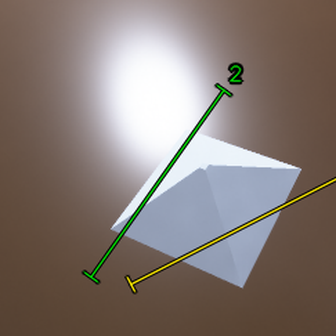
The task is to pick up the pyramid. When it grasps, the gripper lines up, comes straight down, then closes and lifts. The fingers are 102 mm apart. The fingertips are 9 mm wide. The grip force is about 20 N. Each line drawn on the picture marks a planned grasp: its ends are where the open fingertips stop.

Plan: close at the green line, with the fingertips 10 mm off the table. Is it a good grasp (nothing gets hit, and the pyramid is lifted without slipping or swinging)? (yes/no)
no
